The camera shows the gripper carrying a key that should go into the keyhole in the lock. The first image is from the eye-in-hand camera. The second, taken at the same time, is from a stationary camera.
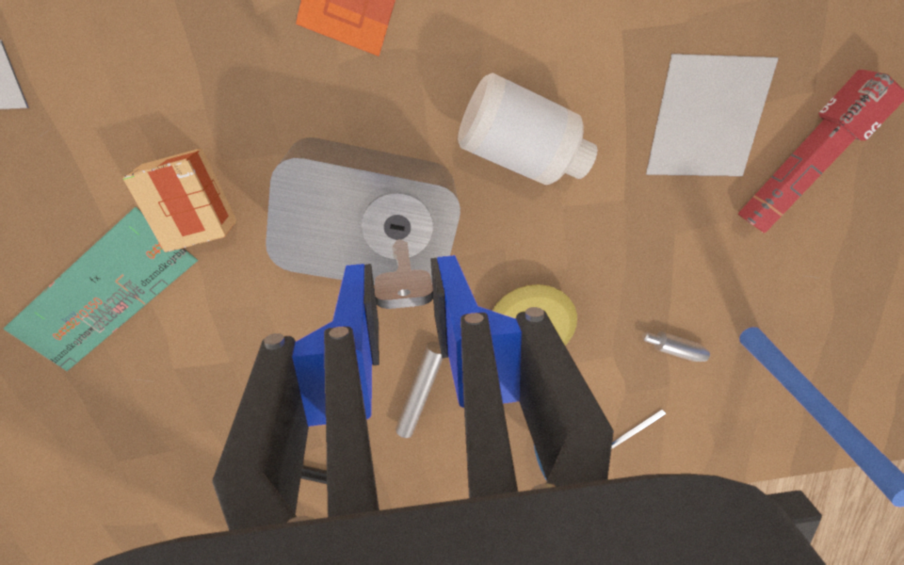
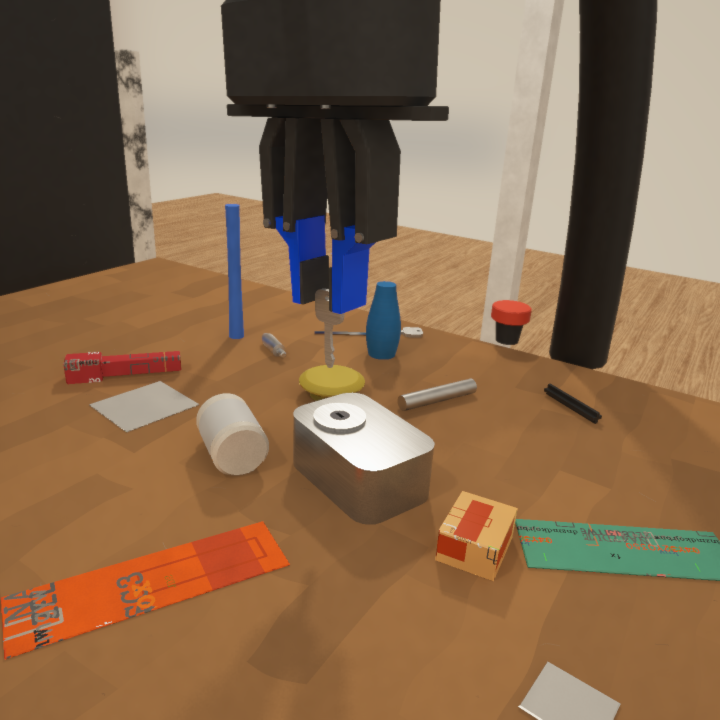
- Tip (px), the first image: (399, 242)
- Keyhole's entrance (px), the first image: (397, 227)
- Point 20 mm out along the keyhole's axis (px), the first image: (396, 246)
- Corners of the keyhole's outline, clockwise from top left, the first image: (390, 223), (405, 226), (404, 231), (389, 228)
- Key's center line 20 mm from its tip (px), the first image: (401, 266)
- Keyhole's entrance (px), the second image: (339, 415)
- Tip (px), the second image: (330, 367)
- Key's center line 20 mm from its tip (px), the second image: (329, 333)
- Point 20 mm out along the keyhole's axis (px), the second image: (341, 385)
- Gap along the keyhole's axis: 3.34 cm
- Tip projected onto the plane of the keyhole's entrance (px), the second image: (328, 418)
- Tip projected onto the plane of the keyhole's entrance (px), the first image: (400, 210)

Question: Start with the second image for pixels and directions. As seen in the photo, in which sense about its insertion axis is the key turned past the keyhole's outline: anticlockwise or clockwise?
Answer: anticlockwise

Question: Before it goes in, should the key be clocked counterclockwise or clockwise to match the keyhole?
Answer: clockwise

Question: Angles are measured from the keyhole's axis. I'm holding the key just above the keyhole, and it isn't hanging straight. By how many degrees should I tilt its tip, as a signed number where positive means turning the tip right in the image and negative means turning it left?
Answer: -2°

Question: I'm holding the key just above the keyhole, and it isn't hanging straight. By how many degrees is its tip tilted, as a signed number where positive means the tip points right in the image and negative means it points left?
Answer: 2°

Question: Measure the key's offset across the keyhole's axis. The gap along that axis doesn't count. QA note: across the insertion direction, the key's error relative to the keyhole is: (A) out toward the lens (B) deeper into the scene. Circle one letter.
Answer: A

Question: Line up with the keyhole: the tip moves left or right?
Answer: Right

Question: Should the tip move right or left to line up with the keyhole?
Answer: Right

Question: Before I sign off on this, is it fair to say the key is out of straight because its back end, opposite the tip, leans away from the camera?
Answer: Yes
